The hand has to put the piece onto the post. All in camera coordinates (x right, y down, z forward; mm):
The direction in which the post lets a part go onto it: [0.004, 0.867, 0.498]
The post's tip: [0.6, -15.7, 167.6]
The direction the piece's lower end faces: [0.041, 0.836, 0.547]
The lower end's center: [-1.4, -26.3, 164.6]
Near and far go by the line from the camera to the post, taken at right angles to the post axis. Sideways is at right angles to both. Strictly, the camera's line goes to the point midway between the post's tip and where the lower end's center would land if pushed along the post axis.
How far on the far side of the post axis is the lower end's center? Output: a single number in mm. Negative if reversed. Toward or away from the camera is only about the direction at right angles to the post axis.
2.7
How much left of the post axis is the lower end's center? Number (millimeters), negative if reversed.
1.9
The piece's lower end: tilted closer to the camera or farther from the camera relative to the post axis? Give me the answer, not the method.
Farther
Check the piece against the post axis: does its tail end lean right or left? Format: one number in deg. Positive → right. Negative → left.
-2
